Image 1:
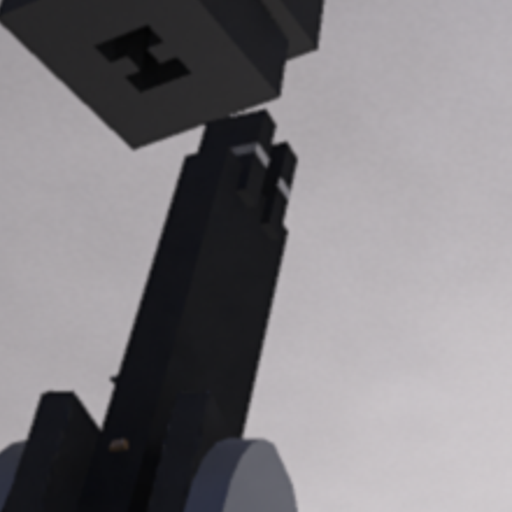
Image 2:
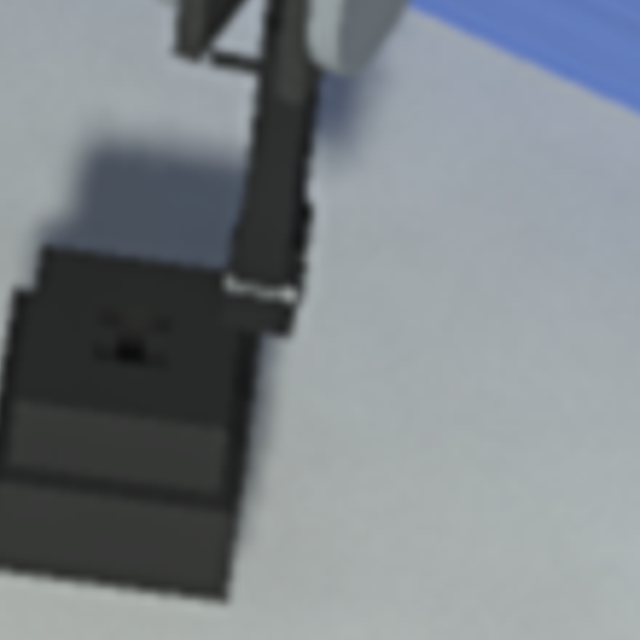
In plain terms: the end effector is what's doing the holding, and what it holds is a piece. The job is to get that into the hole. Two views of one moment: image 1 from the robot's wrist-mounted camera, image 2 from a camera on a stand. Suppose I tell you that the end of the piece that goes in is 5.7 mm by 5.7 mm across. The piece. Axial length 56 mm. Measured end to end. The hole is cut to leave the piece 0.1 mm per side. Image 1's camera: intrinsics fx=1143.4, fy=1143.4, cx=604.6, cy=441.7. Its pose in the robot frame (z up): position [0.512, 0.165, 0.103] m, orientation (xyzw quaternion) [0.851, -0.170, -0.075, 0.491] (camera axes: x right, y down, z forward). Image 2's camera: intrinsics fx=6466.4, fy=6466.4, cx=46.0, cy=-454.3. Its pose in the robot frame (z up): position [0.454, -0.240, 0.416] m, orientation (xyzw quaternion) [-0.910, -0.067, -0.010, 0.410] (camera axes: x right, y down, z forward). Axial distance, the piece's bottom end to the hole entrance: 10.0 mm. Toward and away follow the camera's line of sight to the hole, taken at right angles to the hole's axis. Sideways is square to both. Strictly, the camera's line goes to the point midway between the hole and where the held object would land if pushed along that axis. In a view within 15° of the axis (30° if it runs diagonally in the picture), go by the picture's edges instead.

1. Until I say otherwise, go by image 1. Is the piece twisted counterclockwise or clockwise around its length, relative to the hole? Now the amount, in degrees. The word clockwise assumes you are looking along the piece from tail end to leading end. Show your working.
Across its leading end, its midline runs from [224, 145] to [283, 132]
Matched to the hole, that would run from [226, 147] to [281, 129]
So it's rolled about 6° clockwise
Answer: clockwise, 6 deg
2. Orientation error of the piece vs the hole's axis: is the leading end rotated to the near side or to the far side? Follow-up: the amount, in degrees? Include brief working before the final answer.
If it were straight, the piece would be seen about 46° from end-on
It's seen about 44° from end-on
Its tail end leans 46 - 44 = 2° to the near side, so its leading end points to the far side
Answer: far side, 2 deg
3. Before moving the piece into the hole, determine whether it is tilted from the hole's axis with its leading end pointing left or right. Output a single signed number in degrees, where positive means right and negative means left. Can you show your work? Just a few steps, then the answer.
Leading end at [253, 138]
20 mm back along its center line: [206, 316]
If it were straight, that would be at [223, 326]
The difference has a component of 18.2 px left
At about 13.75 px/mm, that's 18.2 / 13.75 = 1.3 mm
Its tail end leans asin(1.3 / 20) = 4° that way, so its leading end points right
Answer: 4
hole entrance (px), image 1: [143, 59]
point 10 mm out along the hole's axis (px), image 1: [124, 140]
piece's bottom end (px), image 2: [262, 309]
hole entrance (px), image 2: [132, 335]
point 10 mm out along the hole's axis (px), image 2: [142, 253]
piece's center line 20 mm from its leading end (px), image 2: [284, 124]
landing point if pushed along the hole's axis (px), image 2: [251, 391]
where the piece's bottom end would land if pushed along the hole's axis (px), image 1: [266, 58]
